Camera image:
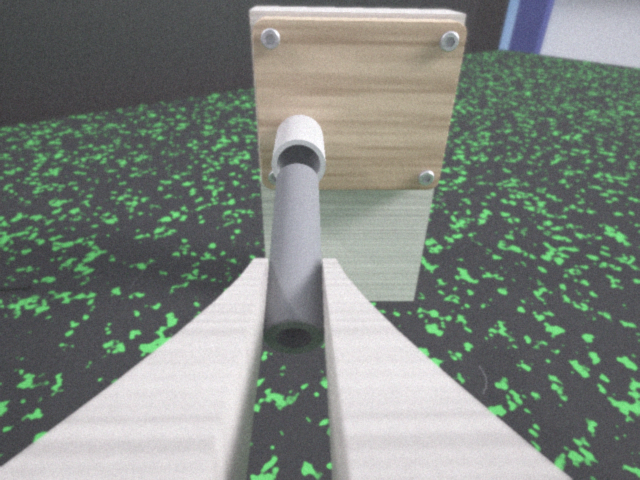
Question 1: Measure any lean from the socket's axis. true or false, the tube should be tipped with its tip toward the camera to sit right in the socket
false
